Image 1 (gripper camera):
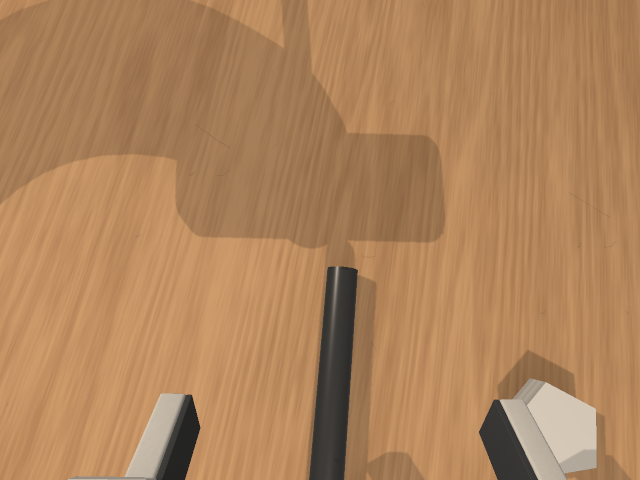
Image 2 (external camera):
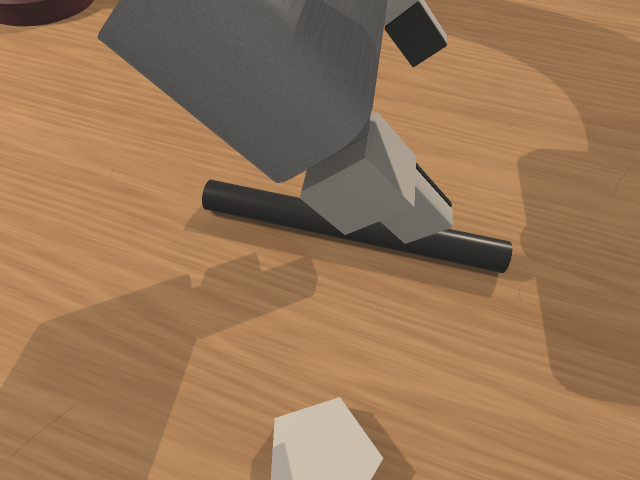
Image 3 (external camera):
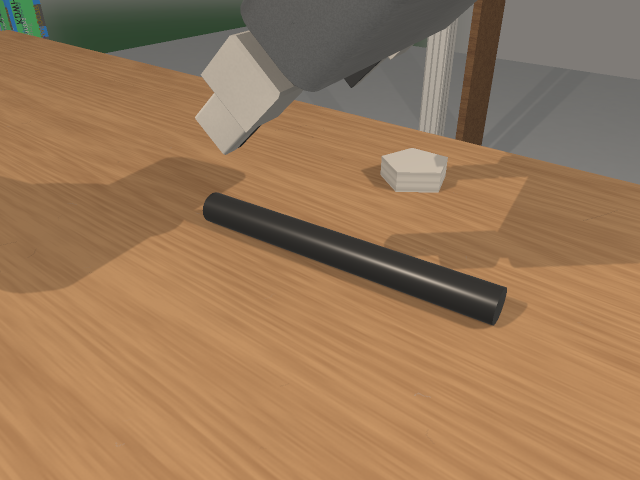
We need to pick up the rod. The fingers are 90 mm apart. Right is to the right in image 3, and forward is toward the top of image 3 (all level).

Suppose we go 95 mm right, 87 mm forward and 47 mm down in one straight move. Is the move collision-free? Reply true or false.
true
